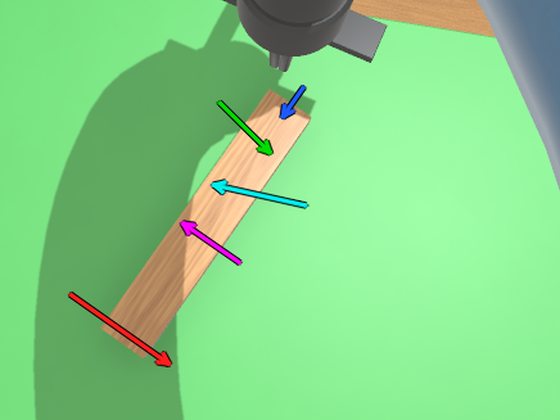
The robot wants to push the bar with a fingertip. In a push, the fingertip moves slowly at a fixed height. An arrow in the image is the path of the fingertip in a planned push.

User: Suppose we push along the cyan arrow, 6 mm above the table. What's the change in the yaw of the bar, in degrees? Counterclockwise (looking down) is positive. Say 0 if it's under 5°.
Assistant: 19
